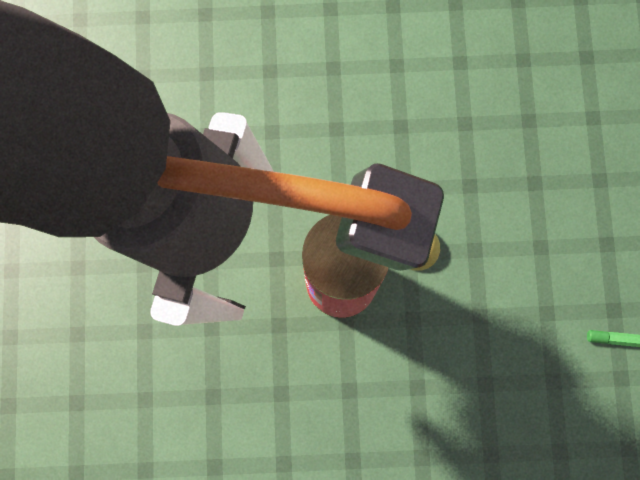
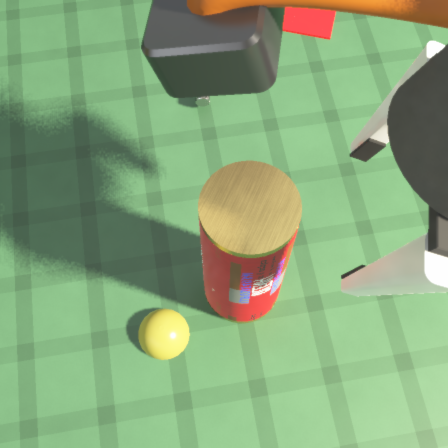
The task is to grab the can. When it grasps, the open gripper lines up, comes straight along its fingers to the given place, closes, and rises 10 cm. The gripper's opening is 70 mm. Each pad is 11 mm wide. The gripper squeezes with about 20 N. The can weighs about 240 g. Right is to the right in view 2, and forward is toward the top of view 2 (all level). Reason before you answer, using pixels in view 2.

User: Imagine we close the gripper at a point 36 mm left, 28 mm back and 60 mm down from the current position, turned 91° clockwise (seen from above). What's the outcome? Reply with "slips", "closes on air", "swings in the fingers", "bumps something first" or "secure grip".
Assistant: Open fingertips: (221, 291) and (335, 308)
Their height above the table: 58 mm
Way in: a finger hits the can at (221, 283).
Answer: bumps something first
